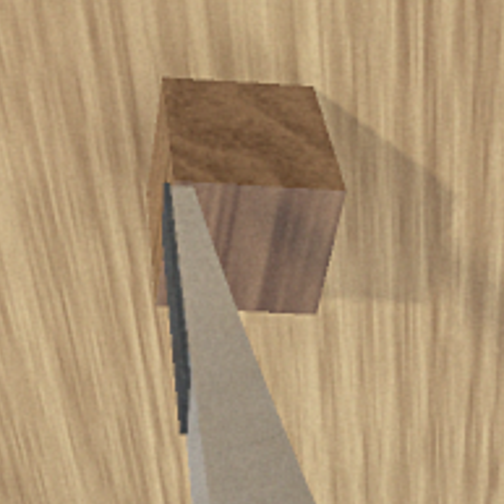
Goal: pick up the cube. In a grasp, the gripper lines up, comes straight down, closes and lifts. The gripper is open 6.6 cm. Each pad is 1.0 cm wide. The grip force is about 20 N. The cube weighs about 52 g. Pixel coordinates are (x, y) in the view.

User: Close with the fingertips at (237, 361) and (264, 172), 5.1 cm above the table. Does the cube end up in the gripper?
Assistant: No.
